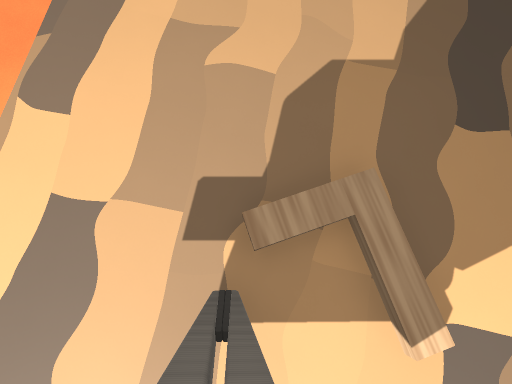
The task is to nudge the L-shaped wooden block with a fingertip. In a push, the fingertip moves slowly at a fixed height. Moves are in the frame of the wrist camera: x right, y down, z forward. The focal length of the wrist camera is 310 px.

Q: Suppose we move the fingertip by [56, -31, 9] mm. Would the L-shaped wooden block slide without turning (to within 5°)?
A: No

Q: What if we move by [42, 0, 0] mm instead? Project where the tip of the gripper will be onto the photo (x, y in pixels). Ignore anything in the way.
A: [326, 294]

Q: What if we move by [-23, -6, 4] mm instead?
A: [173, 277]
